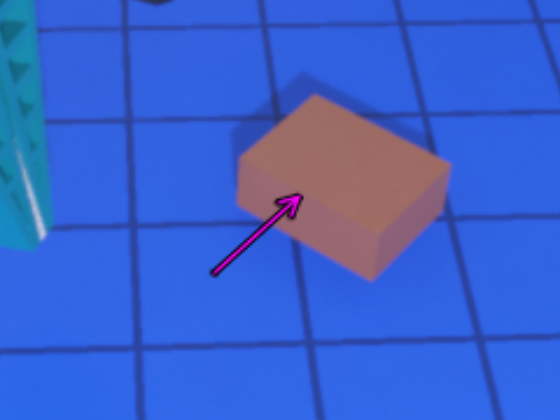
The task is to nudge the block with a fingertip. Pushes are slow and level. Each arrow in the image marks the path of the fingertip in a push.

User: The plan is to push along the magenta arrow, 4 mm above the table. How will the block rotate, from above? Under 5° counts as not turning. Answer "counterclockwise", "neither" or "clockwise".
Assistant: clockwise
